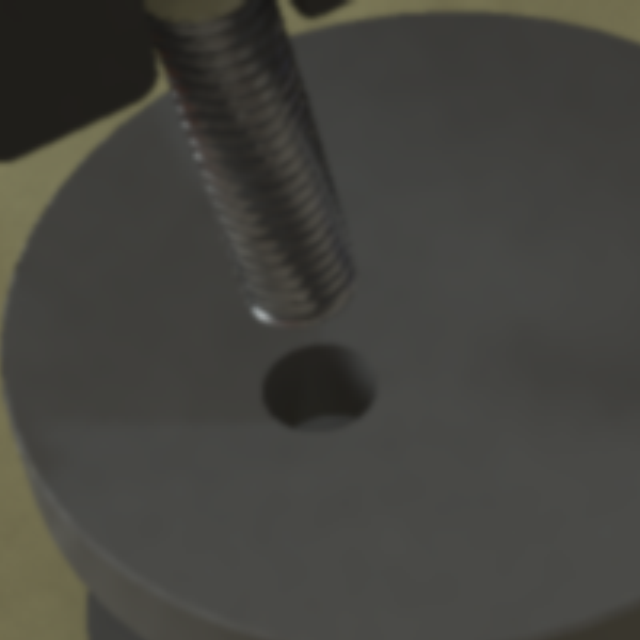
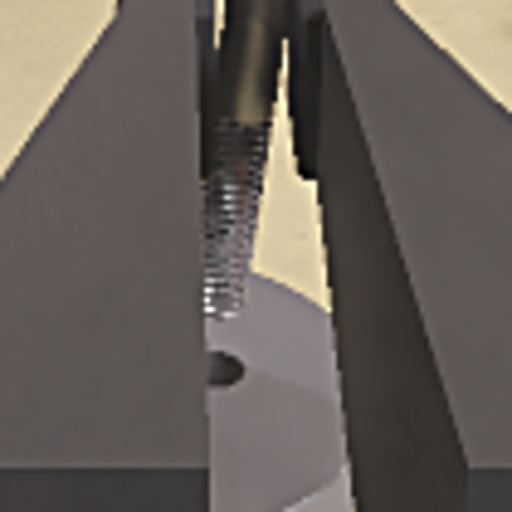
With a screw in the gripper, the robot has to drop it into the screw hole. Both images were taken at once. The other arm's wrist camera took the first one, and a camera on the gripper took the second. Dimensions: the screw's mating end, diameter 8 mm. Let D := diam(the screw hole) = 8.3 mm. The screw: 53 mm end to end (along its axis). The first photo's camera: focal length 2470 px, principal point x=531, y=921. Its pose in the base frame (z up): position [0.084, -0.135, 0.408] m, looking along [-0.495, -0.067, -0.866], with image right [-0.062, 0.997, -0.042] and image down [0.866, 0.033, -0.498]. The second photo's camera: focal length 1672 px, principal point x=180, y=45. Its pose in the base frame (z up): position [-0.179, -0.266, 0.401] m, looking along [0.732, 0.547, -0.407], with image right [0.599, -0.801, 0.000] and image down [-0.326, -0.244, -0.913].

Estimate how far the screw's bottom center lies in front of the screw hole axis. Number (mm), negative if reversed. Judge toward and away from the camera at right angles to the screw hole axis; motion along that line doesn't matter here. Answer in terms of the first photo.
0.0
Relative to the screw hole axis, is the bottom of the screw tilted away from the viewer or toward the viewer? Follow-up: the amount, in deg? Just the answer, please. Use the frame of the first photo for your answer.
away, 3.1 degrees
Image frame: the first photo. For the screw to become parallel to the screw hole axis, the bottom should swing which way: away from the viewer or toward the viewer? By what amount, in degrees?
toward, 3.1 degrees
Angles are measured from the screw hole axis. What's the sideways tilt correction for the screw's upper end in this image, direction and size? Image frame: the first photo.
Right, 6.0°
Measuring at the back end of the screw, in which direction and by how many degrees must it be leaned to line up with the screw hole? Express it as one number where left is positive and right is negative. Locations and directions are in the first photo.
-6.0°
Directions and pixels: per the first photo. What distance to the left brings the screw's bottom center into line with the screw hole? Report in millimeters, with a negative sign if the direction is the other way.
0.0
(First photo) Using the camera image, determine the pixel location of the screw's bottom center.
x=302, y=284
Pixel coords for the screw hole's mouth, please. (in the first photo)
x=320, y=387
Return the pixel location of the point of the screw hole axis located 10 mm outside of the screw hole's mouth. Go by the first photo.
x=302, y=285
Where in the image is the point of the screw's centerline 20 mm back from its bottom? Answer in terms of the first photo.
x=229, y=63
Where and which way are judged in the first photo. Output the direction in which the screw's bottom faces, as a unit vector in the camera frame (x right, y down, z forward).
[0.14, 0.43, 0.89]
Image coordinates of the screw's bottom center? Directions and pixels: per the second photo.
x=214, y=302
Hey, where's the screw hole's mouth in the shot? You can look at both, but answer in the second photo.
x=213, y=369
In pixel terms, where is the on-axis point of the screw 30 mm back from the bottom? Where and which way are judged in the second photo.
x=245, y=86
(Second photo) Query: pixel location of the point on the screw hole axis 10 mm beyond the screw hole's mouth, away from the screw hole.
x=213, y=302
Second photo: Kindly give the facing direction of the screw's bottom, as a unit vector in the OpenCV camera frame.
[-0.12, 0.91, 0.40]
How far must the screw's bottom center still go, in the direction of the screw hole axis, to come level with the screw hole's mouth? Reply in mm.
10.1 mm
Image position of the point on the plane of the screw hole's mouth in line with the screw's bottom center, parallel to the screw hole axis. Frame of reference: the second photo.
x=213, y=369
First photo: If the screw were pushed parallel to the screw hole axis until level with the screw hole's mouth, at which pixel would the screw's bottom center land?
x=319, y=387
